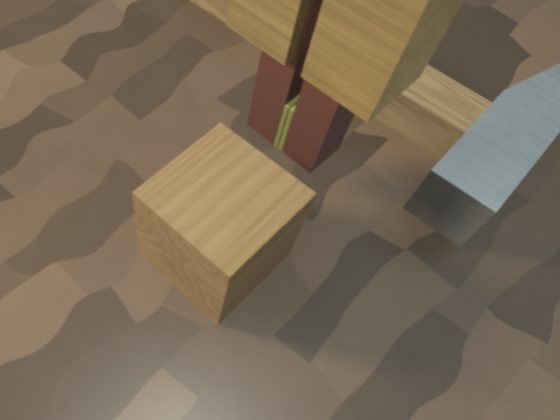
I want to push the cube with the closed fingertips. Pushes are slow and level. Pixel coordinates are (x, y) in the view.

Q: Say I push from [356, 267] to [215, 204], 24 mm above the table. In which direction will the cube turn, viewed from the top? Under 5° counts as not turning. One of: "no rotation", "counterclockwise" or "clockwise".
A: counterclockwise
